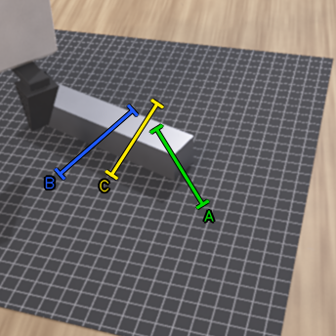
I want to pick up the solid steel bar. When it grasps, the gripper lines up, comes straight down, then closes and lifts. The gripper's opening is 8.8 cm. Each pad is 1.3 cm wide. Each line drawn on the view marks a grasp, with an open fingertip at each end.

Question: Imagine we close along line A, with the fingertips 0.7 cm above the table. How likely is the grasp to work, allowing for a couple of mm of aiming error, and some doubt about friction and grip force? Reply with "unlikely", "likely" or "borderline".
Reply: unlikely
